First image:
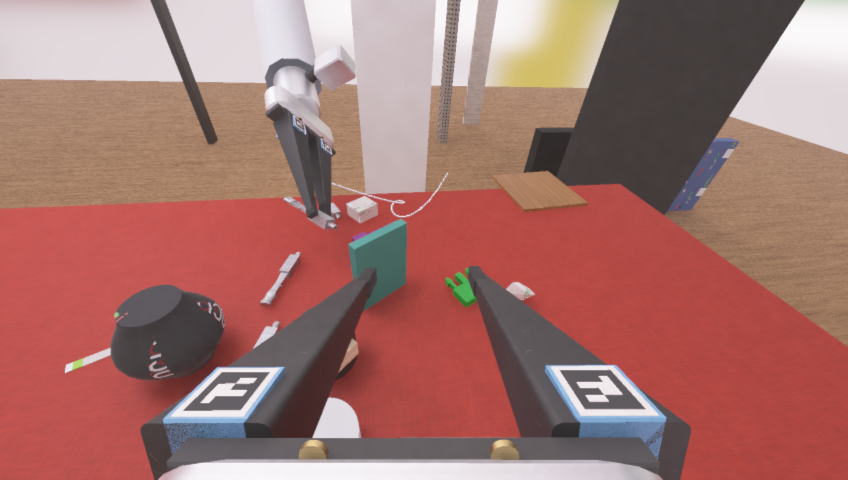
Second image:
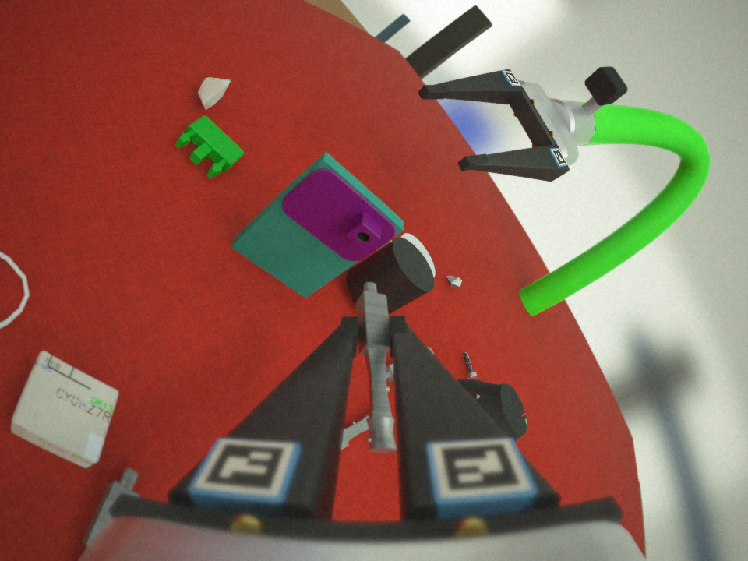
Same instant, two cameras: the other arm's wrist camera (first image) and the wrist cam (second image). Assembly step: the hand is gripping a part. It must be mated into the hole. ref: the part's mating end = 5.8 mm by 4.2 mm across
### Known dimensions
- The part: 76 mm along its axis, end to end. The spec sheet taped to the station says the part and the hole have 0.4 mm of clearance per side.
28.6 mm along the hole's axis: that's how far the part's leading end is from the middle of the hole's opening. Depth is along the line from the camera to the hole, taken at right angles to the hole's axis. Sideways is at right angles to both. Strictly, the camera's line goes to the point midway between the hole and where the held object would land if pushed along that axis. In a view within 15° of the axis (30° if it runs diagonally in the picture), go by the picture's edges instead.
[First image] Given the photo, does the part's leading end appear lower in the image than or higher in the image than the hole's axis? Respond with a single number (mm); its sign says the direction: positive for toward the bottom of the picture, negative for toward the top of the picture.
5.1

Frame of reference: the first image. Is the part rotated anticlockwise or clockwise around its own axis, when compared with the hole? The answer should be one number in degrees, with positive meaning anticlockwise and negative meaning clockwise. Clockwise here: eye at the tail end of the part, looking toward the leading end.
24

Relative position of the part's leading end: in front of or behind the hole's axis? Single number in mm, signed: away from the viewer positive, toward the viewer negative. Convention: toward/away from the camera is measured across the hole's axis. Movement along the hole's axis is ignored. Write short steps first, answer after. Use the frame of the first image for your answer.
The first image: leading end at (335, 227), hole at (358, 239)
The second image: leading end at (369, 284), hole at (363, 237)
Let g be the gap along the axis, d the offset away from the first image's camera, and s the offset downward in the first image
s ≈ 5.1 mm
In the first image it looks 23.5 mm out along the axis: 0.74 g - 0.68 d + 0.01 s = 23.5
In the second image it looks 4.7 mm across the axis (right is positive): -0.97 d + 0.25 s = 4.7
Solving: g = 28.4 mm, d = -3.5 mm
Final answer: -3.5

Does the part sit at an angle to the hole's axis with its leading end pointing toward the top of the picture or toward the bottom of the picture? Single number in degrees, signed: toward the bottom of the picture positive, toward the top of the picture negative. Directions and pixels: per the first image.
-7

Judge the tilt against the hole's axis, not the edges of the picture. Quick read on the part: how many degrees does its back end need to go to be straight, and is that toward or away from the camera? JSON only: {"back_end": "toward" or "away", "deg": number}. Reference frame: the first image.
{"back_end": "away", "deg": 4}

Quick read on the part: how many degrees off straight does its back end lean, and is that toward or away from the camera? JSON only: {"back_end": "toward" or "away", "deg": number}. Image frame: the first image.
{"back_end": "toward", "deg": 4}

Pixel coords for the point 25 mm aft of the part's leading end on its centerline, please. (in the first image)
(318, 217)

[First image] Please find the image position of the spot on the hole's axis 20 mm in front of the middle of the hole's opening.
(346, 229)

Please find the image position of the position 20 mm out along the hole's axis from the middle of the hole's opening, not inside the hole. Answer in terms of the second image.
(361, 264)

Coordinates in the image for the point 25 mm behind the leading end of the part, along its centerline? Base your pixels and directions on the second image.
(373, 331)

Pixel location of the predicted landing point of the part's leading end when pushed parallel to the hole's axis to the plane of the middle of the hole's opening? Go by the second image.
(372, 244)

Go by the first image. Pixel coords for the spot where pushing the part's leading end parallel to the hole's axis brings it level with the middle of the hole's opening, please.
(352, 242)

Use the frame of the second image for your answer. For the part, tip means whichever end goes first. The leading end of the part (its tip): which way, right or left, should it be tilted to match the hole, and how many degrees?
Right, 6°
